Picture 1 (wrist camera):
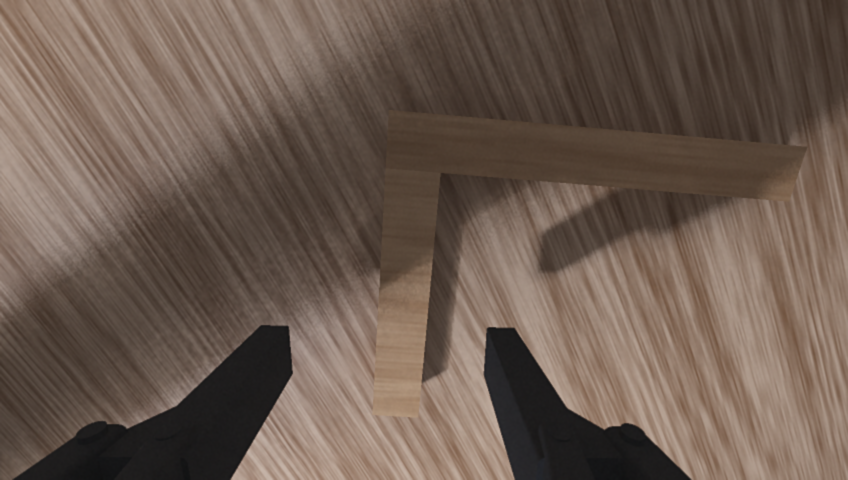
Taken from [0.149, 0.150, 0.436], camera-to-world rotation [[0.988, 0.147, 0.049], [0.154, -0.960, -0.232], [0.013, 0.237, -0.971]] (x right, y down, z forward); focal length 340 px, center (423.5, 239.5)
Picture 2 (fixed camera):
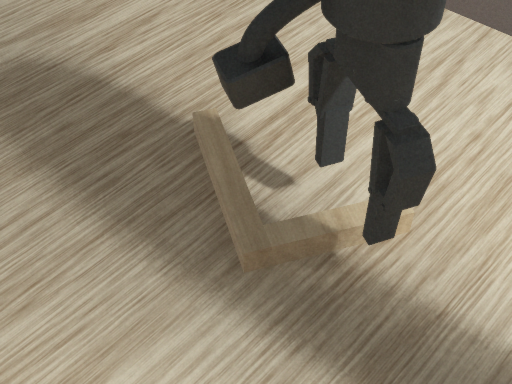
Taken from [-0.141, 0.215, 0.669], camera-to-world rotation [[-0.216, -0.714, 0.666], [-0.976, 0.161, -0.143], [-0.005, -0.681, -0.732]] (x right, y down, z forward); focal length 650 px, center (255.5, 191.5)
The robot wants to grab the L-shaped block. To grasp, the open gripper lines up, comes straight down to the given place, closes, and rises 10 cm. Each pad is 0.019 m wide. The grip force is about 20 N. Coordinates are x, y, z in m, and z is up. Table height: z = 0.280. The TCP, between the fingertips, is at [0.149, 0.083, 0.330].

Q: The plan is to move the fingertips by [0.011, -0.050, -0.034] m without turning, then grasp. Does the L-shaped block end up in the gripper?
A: Yes.

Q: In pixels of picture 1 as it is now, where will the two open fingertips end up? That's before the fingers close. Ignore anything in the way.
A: [332, 407] and [472, 407]
